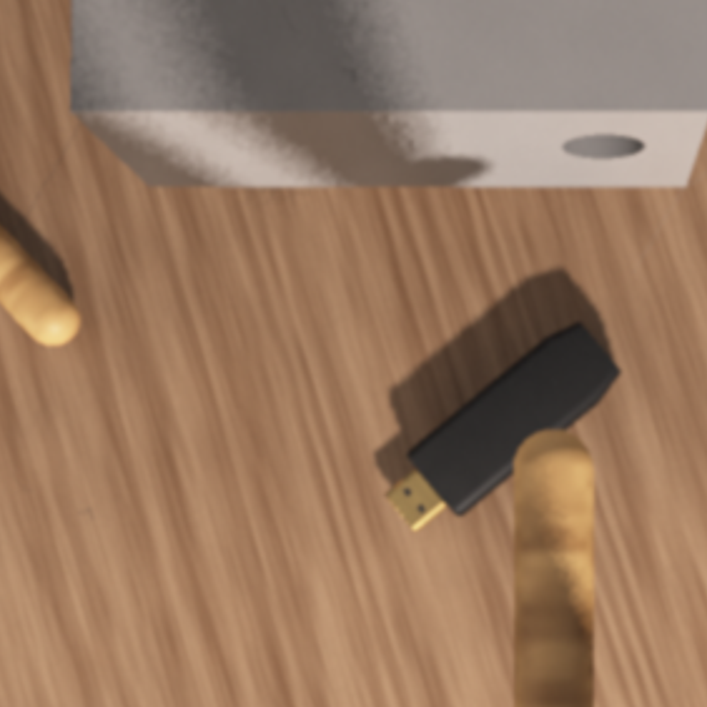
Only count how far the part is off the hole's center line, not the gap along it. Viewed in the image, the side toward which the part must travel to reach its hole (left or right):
Right
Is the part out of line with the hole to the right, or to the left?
left
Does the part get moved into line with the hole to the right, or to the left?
right
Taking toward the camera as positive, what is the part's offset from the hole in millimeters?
11.5 mm
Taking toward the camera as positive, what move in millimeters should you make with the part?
-11.5 mm
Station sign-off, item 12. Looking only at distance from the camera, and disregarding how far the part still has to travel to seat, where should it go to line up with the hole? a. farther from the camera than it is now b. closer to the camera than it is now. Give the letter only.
a
